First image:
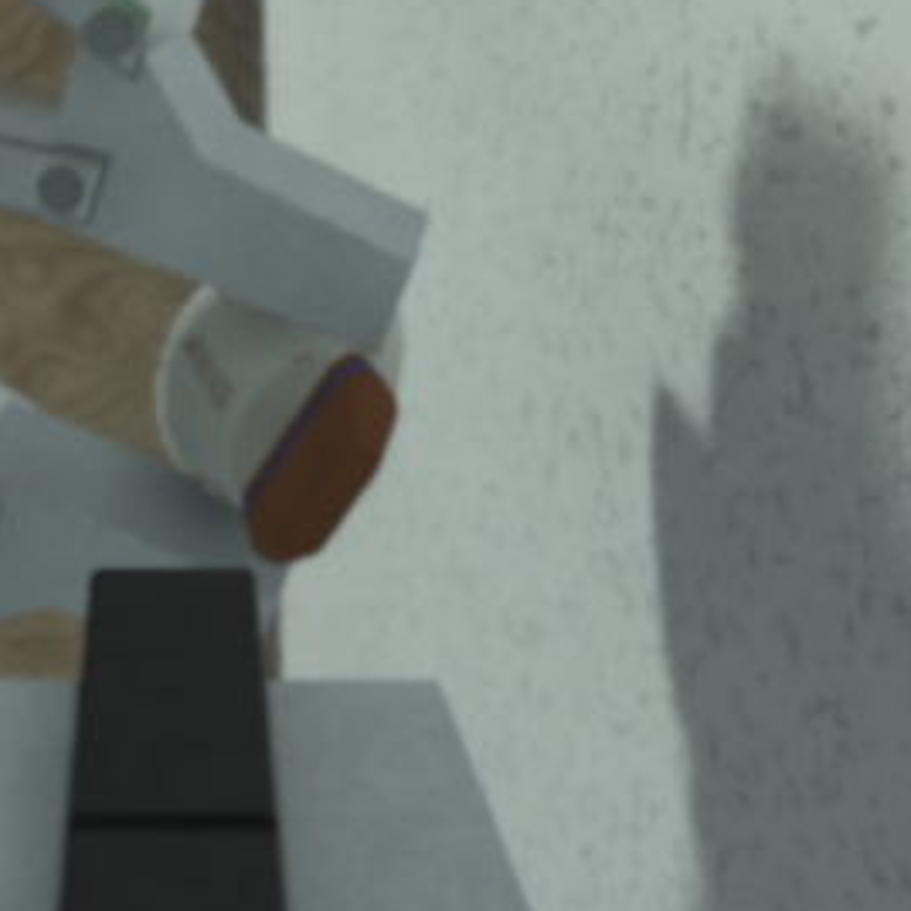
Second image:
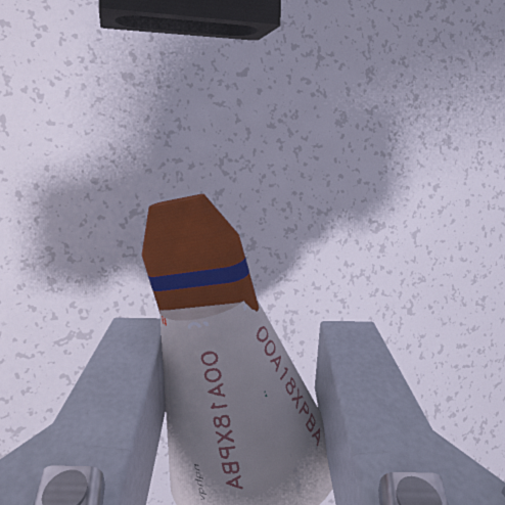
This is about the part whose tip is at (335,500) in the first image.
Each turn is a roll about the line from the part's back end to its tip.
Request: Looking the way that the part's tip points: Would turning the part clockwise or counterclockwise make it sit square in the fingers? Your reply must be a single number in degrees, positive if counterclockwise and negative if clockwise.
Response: -16
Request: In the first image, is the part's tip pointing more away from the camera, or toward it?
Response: Toward
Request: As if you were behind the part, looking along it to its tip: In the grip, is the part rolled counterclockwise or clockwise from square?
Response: Counterclockwise
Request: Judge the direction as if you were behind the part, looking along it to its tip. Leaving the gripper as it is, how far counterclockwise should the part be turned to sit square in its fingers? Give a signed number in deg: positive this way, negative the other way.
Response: -16
